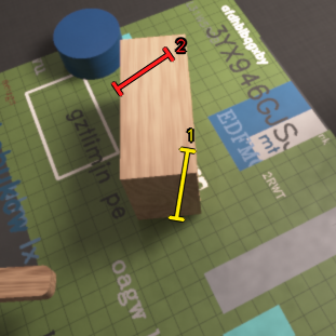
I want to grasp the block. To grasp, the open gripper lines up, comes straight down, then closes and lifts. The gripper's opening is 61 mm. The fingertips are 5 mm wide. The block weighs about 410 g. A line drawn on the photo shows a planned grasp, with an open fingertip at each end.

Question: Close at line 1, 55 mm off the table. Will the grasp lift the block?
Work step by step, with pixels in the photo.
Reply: Open fingertips: (176, 218) and (187, 150)
Way in: a finger hits the block at (187, 131).
Answer: No
